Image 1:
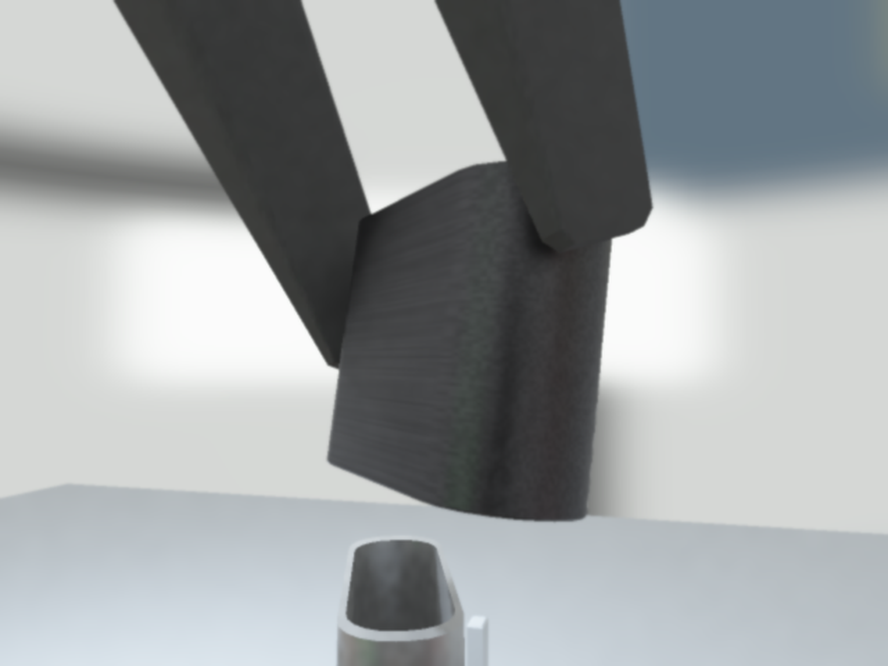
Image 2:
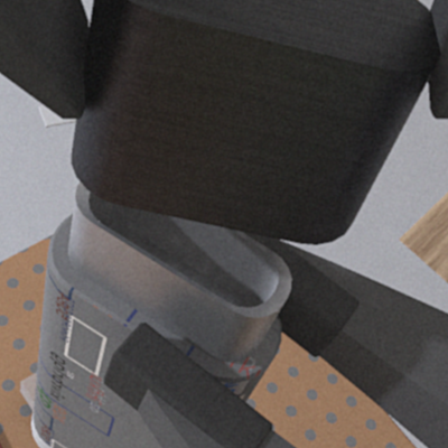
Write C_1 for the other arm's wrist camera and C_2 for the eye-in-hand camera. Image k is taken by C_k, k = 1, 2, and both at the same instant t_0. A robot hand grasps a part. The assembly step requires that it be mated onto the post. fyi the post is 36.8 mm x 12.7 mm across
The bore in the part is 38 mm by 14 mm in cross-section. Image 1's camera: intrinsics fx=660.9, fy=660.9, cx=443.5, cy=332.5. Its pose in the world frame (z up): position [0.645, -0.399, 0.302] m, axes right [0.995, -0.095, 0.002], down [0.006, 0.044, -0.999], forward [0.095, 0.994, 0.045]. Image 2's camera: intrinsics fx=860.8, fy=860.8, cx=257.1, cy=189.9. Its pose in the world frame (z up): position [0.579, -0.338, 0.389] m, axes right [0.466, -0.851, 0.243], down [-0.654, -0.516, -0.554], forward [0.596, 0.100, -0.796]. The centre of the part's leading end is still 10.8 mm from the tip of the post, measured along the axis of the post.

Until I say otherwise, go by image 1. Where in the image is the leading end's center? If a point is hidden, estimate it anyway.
(438, 484)
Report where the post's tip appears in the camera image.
(397, 576)
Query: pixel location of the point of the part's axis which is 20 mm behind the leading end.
(457, 319)
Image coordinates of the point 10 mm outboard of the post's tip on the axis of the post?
(397, 491)
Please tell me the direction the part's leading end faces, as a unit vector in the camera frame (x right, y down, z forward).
[-0.12, 0.99, -0.11]
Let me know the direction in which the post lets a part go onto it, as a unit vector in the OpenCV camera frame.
[0.00, 1.00, -0.04]
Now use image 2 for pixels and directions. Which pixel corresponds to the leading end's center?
(216, 179)
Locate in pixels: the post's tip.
(183, 237)
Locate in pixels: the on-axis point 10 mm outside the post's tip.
(195, 202)
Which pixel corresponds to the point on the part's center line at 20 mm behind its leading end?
(250, 77)
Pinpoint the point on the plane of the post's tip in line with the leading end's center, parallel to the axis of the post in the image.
(202, 217)
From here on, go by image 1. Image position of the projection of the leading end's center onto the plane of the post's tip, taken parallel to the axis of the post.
(438, 576)
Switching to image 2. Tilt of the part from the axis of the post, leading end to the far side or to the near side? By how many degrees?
8° to the near side
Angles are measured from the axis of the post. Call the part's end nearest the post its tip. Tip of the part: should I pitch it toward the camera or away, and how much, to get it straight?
Away, 8°
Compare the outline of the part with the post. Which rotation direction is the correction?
Clockwise
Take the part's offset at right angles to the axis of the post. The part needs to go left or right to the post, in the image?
Left
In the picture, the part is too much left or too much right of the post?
Too much right
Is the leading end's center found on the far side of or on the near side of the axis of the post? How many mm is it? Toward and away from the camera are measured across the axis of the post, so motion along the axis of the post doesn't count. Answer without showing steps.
4.5 mm to the far side
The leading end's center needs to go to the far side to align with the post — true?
no
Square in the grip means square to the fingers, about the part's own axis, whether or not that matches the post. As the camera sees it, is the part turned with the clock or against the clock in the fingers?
with
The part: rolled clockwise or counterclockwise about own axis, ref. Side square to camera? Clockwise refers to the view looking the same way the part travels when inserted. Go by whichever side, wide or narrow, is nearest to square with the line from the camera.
counterclockwise
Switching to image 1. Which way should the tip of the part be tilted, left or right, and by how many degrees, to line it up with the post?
Right, 7 degrees
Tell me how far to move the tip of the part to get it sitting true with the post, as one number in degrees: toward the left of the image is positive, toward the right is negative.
-7°
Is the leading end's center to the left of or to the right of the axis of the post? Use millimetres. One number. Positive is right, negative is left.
+4.9
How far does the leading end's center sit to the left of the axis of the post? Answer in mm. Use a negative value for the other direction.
-4.9
